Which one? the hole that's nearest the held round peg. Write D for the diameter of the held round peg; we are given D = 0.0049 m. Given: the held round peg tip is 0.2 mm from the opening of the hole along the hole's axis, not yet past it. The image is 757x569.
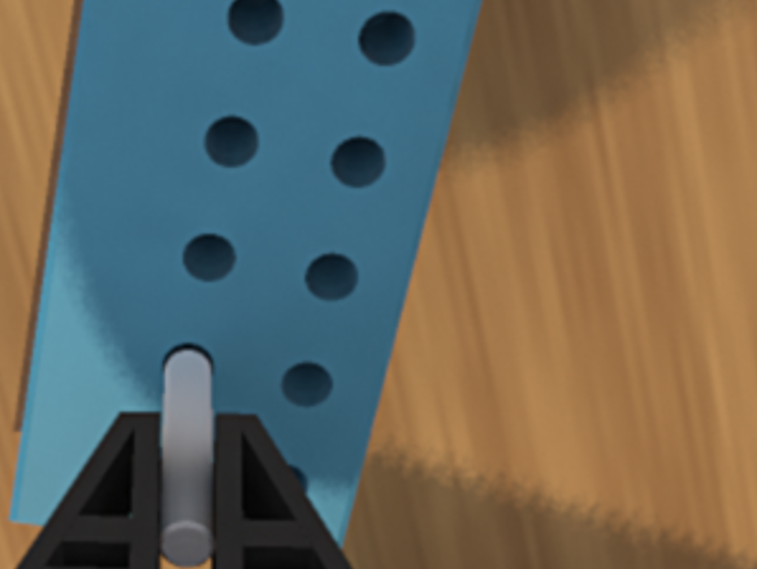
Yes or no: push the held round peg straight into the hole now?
Yes. It's lined up and straight, so guide it straight in.
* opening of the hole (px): [188, 365]
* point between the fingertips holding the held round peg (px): [187, 451]
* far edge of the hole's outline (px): [188, 388]
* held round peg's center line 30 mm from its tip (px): [186, 530]
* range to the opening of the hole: 15.1 cm
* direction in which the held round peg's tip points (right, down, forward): [0.05, -0.37, 0.93]
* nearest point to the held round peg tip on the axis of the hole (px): [188, 366]
